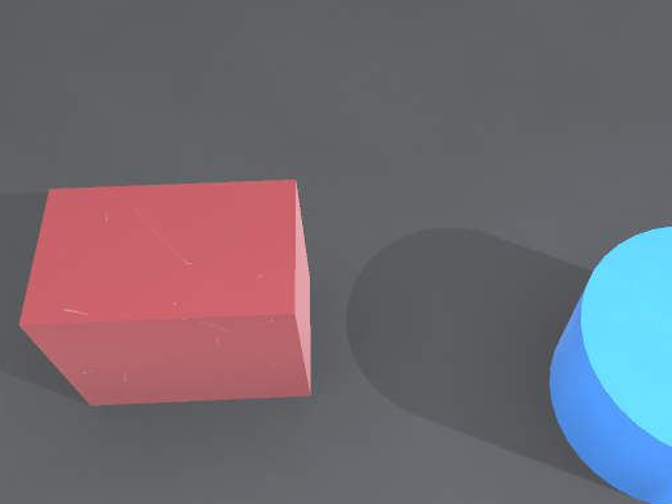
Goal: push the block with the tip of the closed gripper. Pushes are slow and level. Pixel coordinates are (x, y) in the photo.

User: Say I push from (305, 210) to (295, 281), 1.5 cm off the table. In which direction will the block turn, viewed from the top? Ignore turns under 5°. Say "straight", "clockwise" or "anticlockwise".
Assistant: clockwise
